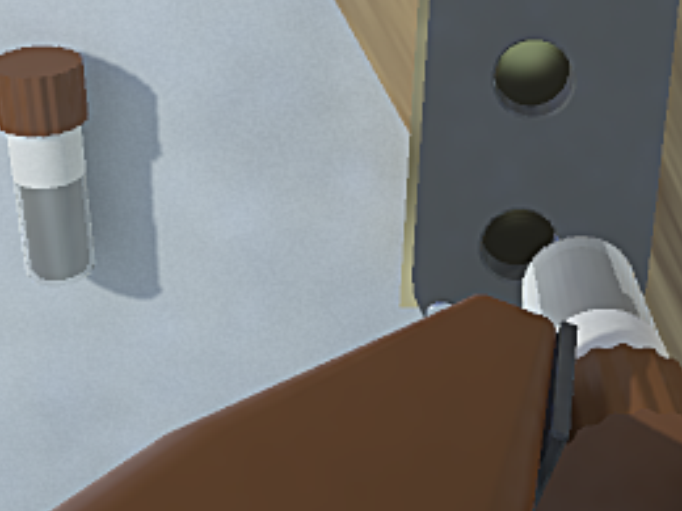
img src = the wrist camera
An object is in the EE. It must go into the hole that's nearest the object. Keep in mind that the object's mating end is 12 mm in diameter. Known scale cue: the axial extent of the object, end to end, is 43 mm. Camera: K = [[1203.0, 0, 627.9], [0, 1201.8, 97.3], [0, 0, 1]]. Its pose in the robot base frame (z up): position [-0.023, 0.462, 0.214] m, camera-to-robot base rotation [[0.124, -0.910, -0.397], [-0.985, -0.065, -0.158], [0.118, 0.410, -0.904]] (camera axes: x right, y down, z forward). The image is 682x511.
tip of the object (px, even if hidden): (578, 286)
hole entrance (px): (534, 79)
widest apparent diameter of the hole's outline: 79 px
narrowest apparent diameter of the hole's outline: 76 px
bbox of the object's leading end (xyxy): [527, 238, 628, 334]
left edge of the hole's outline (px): (494, 80)
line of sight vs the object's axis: 21.8°
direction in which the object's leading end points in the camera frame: [-0.14, -0.21, 0.97]
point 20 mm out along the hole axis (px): (542, 111)

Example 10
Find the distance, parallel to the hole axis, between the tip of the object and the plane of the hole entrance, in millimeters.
Hard to tell from nearly end-on: about 67 to 88 mm. A side view would help.
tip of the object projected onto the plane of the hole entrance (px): (534, 105)

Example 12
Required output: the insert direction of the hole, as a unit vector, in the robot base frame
[-0.17, 0.00, -0.99]

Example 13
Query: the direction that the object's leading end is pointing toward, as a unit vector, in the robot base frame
[-0.21, 0.00, -0.98]

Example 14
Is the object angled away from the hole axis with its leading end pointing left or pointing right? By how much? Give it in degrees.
left, 0.2°

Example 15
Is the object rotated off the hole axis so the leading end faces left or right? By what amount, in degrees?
left, 0.2°

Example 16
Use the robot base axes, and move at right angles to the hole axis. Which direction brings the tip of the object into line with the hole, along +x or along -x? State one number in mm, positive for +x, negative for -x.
4

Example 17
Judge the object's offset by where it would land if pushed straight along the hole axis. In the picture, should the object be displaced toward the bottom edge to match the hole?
No

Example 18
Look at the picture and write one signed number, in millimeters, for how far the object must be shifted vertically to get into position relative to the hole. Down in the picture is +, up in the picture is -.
-4 mm

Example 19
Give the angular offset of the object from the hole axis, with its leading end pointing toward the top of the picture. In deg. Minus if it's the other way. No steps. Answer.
-2.5
